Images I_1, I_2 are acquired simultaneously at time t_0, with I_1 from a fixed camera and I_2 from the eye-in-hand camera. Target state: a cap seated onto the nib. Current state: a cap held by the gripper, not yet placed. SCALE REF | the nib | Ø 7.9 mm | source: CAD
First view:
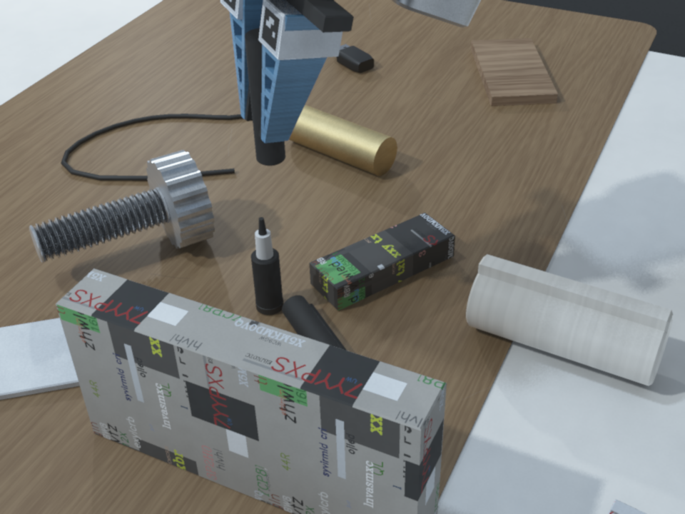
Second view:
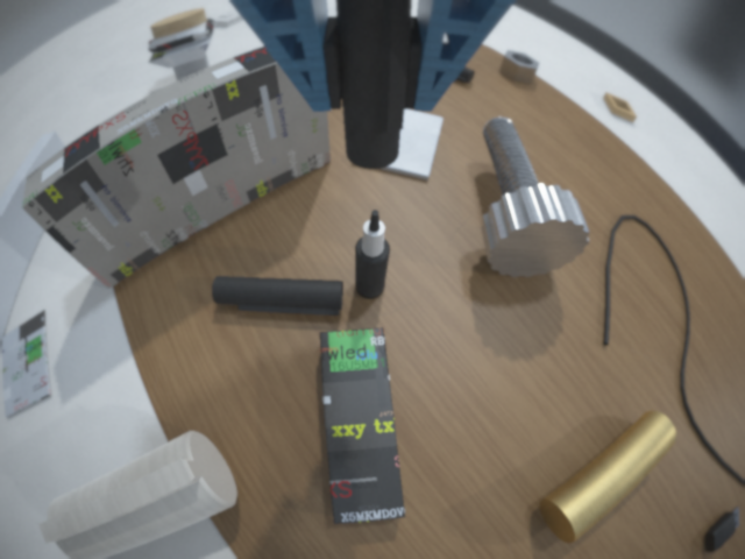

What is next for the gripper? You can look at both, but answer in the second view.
Swing the cap's rear end 2° right, pivoting on its leading end. Shift the cap 1.8 mm right and 6.4 mm farther from the camera. Then guide it straight on.
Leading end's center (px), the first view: [270, 157]
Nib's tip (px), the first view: [261, 218]
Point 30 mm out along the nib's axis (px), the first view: [255, 161]
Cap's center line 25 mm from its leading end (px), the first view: [266, 106]
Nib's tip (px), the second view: [375, 212]
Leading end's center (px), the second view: [372, 152]
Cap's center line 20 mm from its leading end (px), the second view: [372, 79]
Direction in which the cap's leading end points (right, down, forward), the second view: [0.00, 0.47, 0.88]
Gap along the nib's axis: 31.0 mm
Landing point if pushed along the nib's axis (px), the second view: [368, 228]
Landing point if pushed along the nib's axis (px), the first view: [276, 216]

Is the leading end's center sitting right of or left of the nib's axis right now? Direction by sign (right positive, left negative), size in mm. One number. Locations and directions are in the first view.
6.6

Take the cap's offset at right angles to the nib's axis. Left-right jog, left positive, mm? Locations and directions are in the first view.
6.6 mm
